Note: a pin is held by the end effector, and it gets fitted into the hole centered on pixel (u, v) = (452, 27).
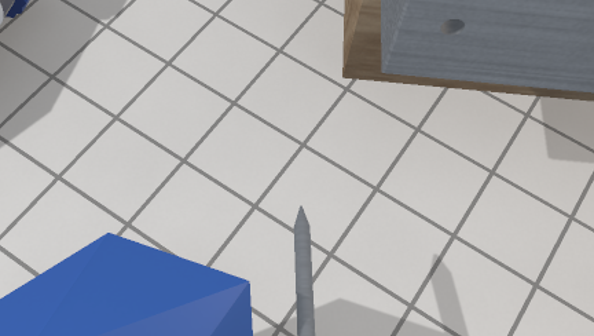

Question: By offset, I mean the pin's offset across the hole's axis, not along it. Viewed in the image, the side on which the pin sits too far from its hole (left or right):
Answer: Left
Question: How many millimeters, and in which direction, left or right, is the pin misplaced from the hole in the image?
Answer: 27 mm, left
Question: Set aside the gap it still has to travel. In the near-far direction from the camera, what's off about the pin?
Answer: It's too far from the camera.
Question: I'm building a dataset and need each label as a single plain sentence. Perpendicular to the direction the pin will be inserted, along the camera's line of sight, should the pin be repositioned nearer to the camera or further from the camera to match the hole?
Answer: It should be repositioned nearer to the camera.
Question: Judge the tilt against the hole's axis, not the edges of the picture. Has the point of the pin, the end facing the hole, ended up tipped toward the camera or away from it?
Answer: Away from it
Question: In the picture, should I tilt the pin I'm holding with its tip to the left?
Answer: No
